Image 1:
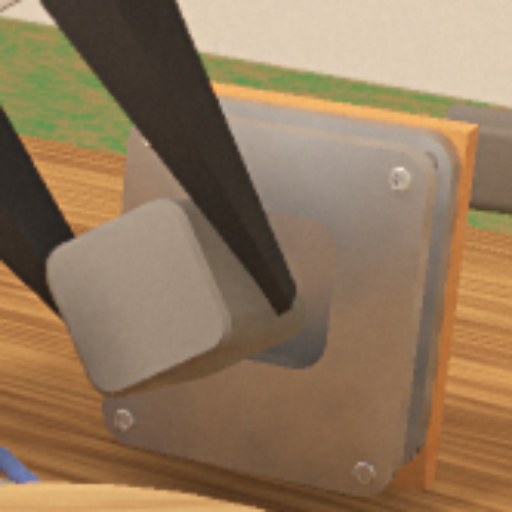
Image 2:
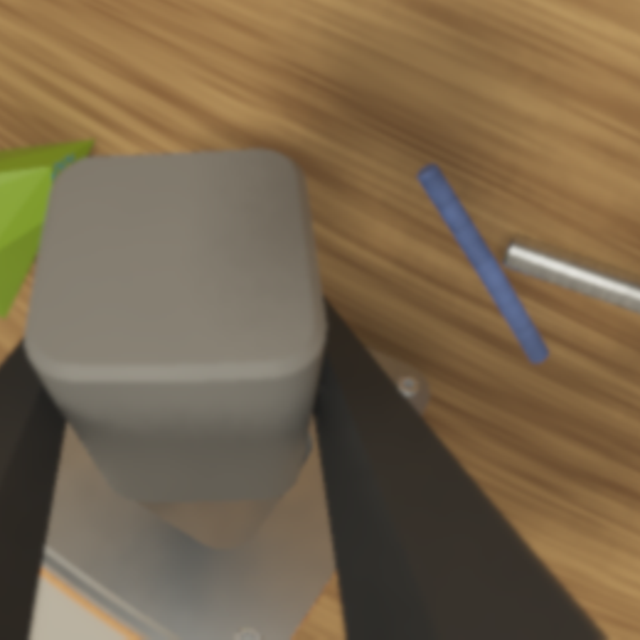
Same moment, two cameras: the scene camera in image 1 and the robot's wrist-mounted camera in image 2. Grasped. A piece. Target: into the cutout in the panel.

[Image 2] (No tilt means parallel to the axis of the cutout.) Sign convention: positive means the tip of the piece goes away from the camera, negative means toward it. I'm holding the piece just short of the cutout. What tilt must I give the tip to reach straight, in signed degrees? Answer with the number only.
-8.6

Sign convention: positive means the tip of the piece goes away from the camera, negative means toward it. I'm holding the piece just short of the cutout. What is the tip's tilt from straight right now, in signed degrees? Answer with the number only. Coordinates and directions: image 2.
8.6

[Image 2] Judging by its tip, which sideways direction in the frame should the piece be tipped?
Left

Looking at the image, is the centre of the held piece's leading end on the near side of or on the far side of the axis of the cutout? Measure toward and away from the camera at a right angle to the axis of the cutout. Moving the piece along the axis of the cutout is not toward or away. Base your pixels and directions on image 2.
Near side

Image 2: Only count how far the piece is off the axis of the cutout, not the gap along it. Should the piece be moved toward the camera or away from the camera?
away from the camera

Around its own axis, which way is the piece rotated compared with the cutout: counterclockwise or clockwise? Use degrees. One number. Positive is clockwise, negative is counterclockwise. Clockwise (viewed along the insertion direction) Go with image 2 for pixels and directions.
-34.3

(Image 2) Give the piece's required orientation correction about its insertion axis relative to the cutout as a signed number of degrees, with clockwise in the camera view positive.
34.3°

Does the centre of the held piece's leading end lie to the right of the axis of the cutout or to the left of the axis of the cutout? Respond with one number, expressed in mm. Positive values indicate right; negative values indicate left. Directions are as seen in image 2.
-1.5

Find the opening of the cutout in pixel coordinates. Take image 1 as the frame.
(257, 285)

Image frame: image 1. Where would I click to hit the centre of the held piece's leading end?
(220, 287)

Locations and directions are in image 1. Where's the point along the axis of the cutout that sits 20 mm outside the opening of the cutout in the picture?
(225, 306)

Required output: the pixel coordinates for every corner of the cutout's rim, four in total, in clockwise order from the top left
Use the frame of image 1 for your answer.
(192, 197), (340, 223), (322, 375), (177, 345)

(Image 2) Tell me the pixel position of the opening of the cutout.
(209, 455)

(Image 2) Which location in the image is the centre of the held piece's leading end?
(202, 416)

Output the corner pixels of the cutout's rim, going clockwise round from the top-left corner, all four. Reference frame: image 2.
(188, 362), (324, 433), (234, 562), (88, 470)

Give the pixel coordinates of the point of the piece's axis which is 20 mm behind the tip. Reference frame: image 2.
(193, 363)

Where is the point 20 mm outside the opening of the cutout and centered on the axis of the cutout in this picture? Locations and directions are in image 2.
(212, 402)

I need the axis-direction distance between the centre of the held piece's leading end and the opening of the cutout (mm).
22.0

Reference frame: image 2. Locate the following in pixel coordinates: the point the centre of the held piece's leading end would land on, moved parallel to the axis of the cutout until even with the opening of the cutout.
(200, 473)

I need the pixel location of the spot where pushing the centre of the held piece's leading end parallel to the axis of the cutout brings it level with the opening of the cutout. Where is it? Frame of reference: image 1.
(255, 265)
